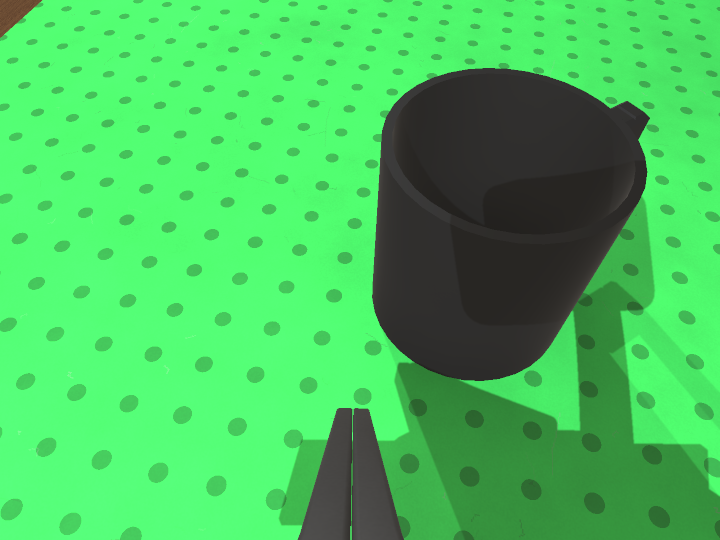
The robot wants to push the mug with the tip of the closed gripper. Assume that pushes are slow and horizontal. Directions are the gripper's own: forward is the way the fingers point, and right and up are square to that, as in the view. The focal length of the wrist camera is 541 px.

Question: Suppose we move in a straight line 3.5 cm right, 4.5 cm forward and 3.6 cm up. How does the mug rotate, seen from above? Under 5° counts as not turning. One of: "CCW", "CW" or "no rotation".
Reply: no rotation
